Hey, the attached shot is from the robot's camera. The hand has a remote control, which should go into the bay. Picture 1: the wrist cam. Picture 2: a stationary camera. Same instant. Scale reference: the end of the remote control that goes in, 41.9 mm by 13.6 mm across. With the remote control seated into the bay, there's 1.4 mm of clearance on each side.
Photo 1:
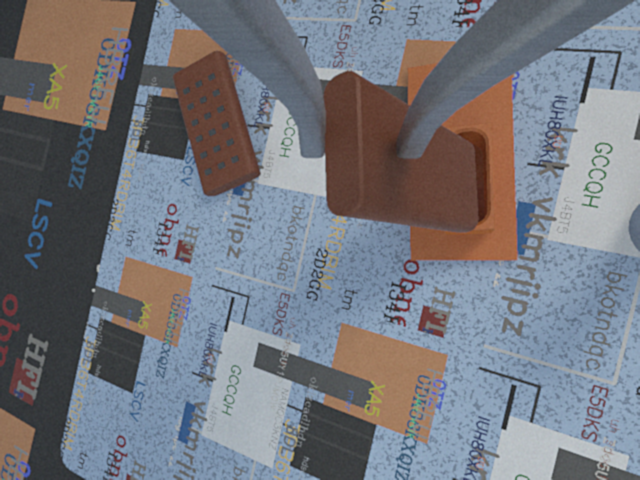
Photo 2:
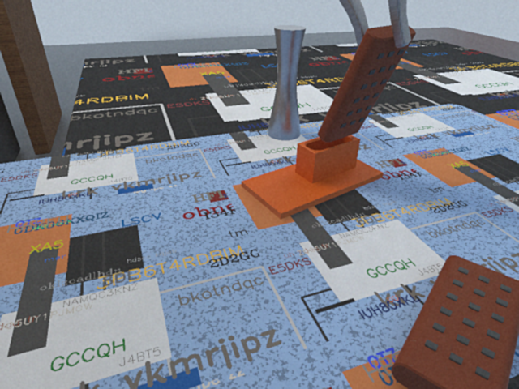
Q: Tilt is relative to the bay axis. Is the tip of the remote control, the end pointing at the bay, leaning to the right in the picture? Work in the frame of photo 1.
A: Yes
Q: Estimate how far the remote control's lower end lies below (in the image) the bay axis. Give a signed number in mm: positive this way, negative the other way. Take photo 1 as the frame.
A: 6.0
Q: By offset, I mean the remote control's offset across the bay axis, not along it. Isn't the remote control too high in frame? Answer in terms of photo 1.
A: No
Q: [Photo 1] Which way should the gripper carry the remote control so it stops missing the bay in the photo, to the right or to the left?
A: It should carry it to the right.
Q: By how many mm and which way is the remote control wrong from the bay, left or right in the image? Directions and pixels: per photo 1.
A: 3.0 mm left
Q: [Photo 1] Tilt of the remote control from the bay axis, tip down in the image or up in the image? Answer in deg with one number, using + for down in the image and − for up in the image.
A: 0
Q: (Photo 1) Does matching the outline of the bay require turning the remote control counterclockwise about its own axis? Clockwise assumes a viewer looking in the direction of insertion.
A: no
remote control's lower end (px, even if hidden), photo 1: (461, 187)
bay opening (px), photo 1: (468, 176)
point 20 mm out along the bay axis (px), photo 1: (469, 167)
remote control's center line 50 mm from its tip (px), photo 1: (408, 167)
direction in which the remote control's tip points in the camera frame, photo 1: [0.66, 0.04, 0.75]
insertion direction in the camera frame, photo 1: [0.33, 0.06, 0.94]
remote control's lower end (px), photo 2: (338, 132)
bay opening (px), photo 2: (329, 141)
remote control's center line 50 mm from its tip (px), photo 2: (365, 81)
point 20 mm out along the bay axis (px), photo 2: (332, 118)
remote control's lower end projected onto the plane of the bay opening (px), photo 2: (337, 140)
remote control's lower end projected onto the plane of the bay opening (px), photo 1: (461, 189)
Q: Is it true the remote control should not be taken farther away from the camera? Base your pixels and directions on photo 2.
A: Yes
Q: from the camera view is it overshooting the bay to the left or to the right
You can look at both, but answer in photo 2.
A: to the right
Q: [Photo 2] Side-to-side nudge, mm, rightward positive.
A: -6.3 mm
